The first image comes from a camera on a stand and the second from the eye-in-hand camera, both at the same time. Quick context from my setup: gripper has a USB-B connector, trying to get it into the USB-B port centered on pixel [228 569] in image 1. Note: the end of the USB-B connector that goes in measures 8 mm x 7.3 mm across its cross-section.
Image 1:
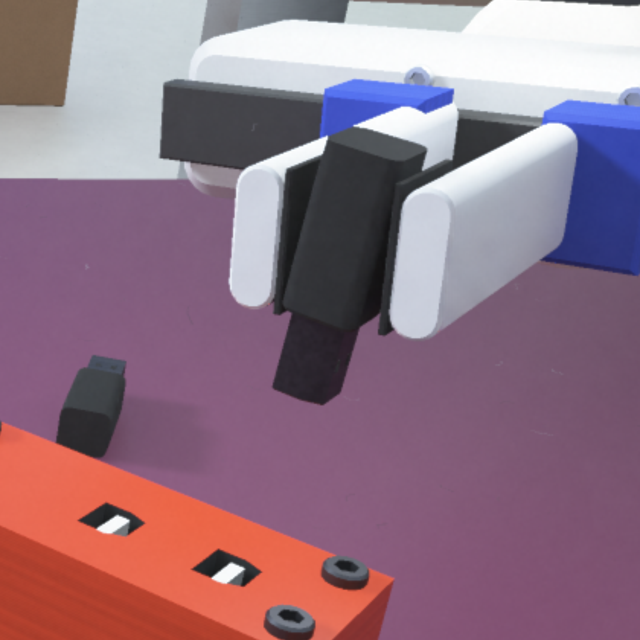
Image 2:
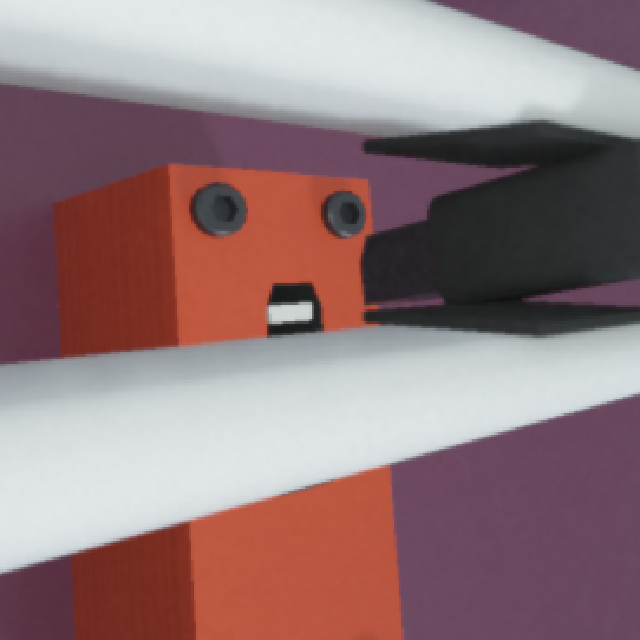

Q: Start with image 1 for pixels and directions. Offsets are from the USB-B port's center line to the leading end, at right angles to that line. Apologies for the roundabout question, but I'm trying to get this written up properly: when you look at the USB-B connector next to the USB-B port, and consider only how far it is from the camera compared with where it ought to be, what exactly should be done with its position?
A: Move it closer to the camera
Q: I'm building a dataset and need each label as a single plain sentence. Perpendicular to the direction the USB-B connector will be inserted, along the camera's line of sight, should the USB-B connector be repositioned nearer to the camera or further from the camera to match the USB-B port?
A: It should be repositioned nearer to the camera.
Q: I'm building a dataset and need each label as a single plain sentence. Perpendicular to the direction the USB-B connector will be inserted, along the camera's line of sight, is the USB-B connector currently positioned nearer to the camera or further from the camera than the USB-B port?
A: It is positioned further from the camera.
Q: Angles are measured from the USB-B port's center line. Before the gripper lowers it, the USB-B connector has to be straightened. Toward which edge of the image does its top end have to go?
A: Left
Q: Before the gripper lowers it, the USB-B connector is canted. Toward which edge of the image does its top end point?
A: Right
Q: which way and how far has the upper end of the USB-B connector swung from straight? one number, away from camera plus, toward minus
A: -2.0°
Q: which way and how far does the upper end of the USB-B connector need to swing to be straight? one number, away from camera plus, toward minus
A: +2.0°
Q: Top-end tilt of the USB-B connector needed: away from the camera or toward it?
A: The top end needs tilting 2.0° away from the camera.
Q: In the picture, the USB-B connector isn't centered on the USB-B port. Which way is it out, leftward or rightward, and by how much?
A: Rightward, 5 mm
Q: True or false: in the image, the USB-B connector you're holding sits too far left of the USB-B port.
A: False
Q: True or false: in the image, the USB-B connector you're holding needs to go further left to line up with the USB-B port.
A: True
